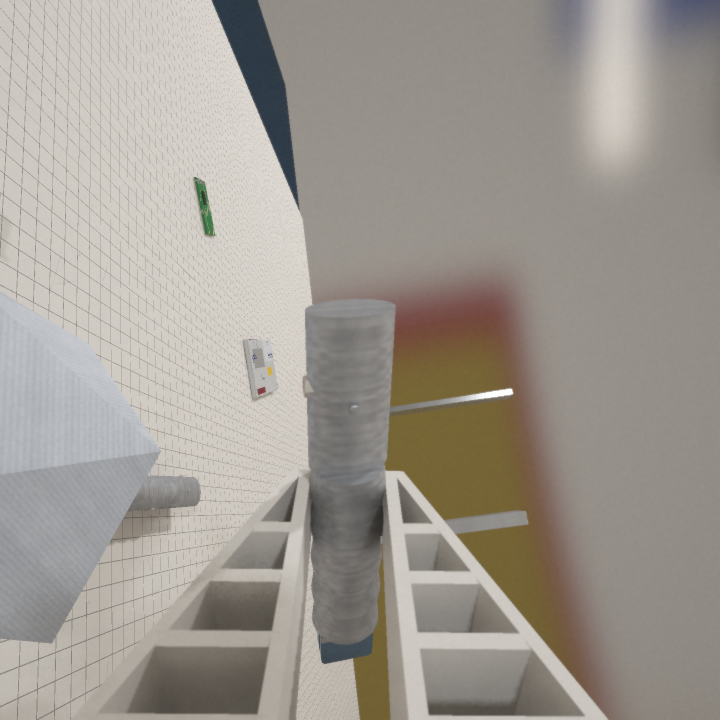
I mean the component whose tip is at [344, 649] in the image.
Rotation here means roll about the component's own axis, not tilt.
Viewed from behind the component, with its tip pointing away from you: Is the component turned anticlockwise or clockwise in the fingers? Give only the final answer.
anticlockwise
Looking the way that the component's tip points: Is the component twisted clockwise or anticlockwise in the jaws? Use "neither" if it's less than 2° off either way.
anticlockwise
